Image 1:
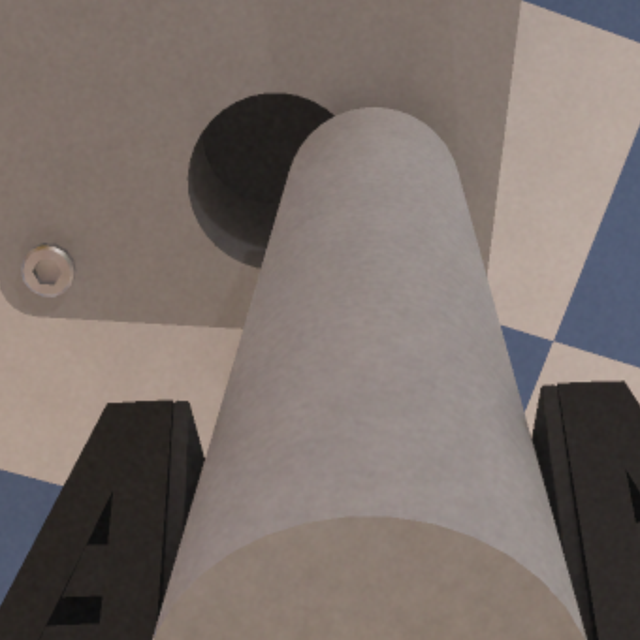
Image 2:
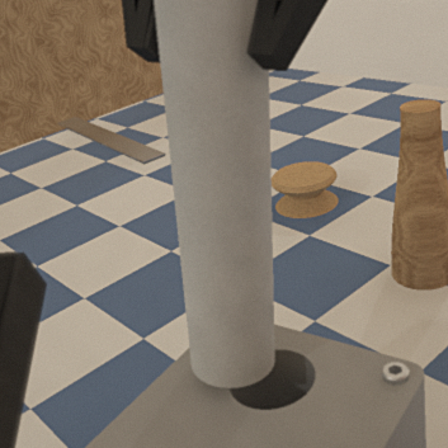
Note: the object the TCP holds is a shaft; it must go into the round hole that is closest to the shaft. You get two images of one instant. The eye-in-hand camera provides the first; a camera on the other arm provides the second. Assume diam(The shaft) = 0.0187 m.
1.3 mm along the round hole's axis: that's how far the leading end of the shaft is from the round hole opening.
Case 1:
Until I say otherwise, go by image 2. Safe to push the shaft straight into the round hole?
No. Tilt the shaft's rear end 7° left, pivoting on its tip. Shift the shaft 7.5 mm right and 7.2 mm toward the camera. Then slide it straight in.
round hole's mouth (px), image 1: (276, 183)
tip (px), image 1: (373, 195)
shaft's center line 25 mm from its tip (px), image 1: (372, 264)
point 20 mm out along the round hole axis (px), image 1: (280, 217)
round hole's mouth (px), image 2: (271, 377)
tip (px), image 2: (233, 359)
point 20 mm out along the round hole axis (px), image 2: (257, 302)
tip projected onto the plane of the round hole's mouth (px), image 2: (234, 364)
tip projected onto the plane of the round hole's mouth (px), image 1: (372, 193)
